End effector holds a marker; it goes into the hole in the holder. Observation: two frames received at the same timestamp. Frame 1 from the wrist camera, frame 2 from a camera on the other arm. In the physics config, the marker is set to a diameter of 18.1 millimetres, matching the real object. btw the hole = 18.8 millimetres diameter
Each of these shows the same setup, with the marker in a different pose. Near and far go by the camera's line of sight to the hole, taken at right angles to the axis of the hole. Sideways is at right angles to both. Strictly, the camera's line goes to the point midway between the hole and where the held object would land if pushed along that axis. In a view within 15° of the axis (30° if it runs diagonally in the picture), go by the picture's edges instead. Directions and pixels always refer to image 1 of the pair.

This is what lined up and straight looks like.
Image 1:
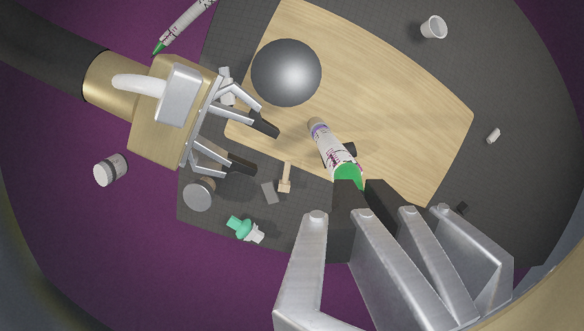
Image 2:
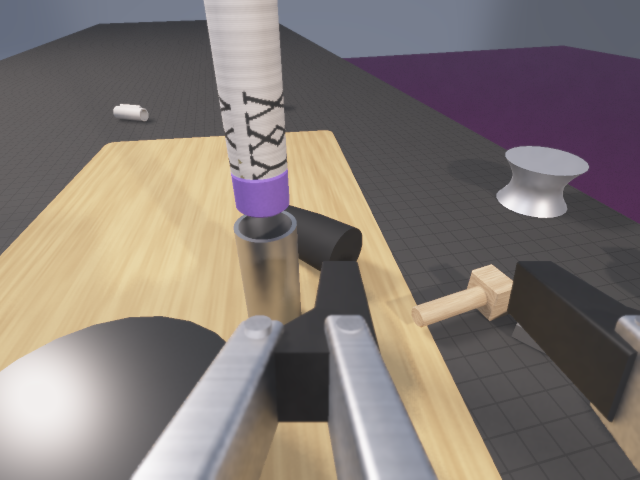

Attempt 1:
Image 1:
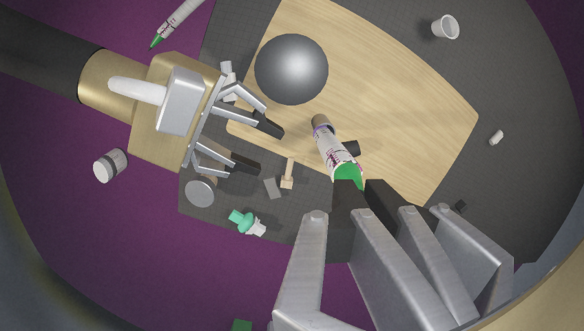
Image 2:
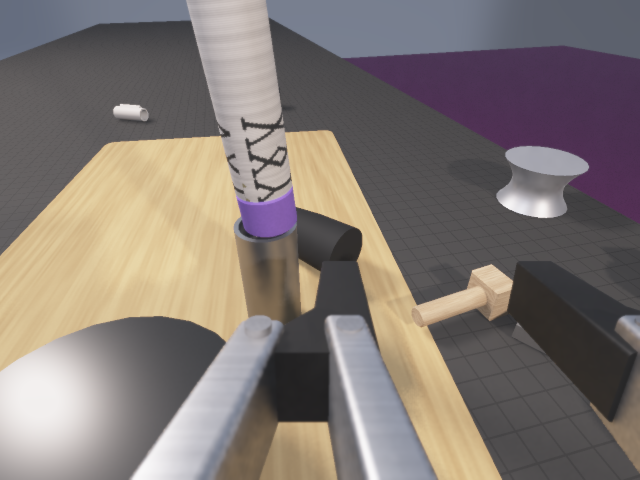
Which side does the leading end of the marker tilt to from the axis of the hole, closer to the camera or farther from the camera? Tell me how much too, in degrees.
Farther, 5 degrees
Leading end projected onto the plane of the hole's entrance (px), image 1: [321, 133]
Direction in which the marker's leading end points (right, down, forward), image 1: [0.00, -0.35, 0.94]
